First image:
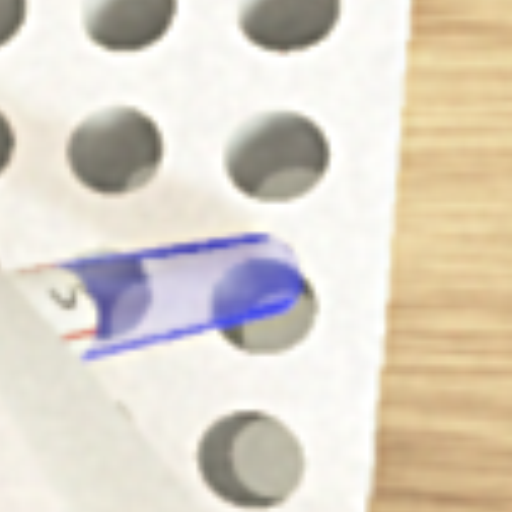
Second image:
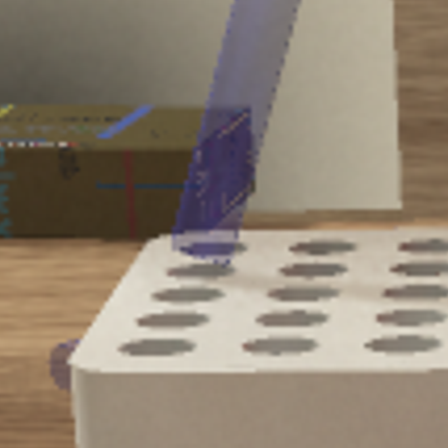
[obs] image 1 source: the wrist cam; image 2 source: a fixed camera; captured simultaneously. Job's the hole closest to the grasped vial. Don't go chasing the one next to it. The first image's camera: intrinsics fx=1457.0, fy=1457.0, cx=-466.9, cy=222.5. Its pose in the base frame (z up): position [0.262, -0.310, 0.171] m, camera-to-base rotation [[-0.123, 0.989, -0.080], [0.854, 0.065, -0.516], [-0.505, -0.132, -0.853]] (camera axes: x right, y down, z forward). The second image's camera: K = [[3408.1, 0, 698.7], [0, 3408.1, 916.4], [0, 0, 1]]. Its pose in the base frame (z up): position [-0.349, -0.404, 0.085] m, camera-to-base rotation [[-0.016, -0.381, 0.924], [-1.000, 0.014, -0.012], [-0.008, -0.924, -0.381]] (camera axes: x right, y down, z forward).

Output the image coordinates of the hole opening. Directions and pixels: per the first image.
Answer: (263, 306)

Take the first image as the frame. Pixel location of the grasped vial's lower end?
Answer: (261, 274)

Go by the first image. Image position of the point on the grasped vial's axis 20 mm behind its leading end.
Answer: (190, 288)

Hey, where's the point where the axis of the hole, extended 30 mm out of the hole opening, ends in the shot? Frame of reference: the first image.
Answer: (241, 283)

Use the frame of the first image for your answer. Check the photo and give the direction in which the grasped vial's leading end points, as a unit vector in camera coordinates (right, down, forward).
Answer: [0.75, -0.06, 0.66]

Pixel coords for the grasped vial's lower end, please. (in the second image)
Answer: (199, 257)

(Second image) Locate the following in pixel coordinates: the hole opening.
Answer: (201, 271)

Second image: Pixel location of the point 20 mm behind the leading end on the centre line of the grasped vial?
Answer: (229, 144)

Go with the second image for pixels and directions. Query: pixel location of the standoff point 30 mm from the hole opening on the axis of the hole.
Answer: (190, 97)

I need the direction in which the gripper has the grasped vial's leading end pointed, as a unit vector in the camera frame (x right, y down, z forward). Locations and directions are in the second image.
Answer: [-0.28, 0.95, 0.17]

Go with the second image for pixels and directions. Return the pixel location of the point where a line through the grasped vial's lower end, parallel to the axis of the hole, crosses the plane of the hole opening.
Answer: (200, 275)

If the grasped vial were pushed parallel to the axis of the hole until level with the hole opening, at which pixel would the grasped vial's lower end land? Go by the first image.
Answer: (263, 277)

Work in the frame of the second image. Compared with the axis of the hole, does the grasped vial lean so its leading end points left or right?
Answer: Left

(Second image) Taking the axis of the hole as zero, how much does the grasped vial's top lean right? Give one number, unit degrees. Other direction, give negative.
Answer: 18

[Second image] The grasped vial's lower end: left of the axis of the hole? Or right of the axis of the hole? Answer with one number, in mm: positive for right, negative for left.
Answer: -0.3

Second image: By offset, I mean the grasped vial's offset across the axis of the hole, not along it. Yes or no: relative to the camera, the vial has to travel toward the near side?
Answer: No

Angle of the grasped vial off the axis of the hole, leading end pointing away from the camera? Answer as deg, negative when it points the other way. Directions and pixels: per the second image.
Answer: -10

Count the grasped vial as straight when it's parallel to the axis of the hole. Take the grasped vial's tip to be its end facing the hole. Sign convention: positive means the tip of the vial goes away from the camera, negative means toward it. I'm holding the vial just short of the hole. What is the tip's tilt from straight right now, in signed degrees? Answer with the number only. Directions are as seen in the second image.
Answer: -10
